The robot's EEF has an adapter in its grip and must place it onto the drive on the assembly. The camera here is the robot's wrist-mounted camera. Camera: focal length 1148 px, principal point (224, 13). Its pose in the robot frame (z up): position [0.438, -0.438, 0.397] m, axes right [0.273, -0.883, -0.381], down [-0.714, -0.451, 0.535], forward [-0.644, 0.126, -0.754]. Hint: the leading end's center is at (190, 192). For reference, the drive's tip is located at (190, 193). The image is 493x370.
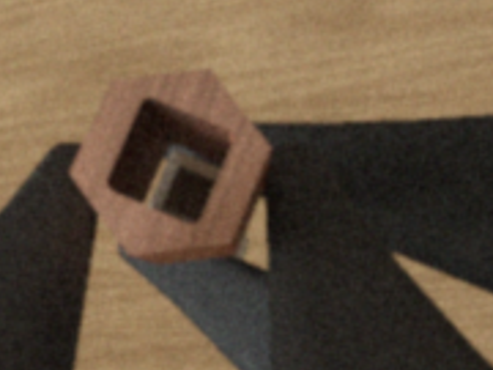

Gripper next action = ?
It's lined up and straight, so guide it straight on.

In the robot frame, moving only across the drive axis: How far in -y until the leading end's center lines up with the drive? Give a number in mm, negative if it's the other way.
0

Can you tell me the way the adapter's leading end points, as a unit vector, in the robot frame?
[-0.79, 0.00, -0.62]

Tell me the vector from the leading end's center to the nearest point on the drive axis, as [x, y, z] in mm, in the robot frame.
[-0.1, 0.0, 0.1]

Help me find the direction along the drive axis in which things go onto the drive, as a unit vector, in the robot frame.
[-0.79, 0.00, -0.62]
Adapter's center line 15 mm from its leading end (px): (180, 176)
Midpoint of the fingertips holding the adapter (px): (184, 164)
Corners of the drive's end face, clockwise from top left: (175, 155), (228, 178), (205, 233), (151, 209)
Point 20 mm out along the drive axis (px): (176, 171)
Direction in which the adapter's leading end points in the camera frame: [0.02, 0.23, 0.97]
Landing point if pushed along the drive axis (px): (190, 192)
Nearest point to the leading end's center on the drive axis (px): (190, 193)
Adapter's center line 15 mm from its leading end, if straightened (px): (180, 176)
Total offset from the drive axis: 0 mm
